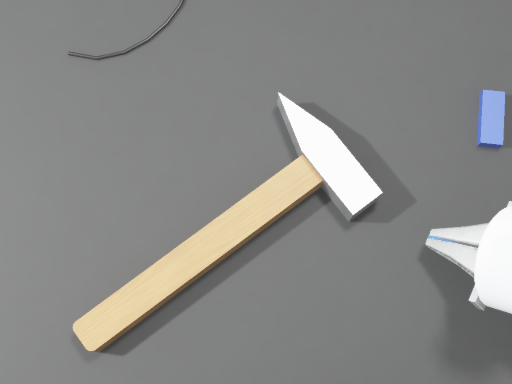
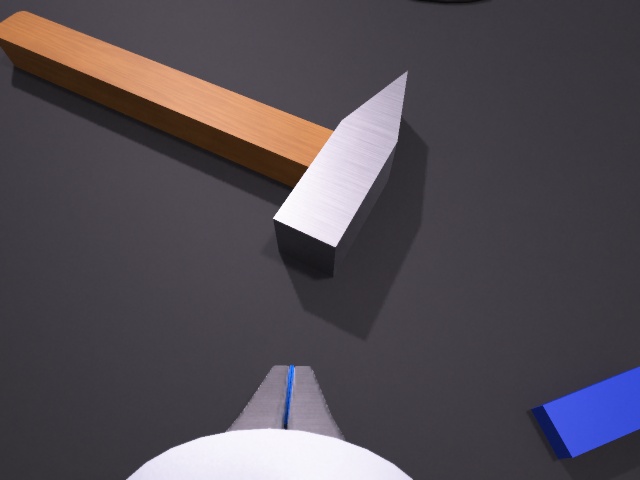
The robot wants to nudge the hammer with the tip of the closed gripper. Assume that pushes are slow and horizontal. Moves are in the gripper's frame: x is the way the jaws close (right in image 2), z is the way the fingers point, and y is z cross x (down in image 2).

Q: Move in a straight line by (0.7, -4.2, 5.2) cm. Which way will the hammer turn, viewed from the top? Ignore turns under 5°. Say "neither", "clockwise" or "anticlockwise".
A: neither

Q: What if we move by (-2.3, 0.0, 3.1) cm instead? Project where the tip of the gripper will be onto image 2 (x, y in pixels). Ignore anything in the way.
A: (247, 327)
